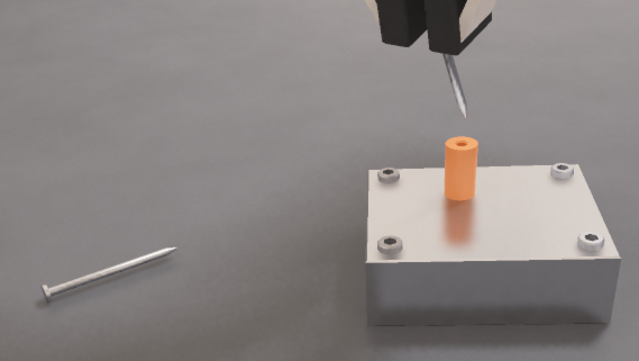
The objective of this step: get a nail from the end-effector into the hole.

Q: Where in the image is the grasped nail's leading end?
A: (465, 117)

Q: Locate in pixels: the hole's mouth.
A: (461, 143)

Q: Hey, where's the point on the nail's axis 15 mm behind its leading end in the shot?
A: (449, 60)

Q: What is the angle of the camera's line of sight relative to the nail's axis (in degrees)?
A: 60°

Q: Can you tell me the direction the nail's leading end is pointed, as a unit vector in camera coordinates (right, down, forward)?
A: [0.35, 0.71, 0.61]

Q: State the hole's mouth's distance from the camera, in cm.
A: 20.5 cm

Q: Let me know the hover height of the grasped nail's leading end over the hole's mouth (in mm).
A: 7 mm

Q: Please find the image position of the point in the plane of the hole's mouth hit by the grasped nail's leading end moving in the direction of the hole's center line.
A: (464, 143)

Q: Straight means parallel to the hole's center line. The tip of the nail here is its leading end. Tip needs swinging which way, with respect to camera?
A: Toward the camera.

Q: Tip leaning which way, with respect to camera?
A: Away from the camera.

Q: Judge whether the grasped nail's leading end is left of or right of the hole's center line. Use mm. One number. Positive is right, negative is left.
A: 1

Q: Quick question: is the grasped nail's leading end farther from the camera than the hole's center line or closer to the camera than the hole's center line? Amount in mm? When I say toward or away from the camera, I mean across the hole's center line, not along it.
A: 0 mm

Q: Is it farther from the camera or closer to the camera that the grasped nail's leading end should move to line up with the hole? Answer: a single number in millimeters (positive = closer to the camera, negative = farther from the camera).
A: 0

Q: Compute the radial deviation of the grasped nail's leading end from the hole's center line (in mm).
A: 1 mm
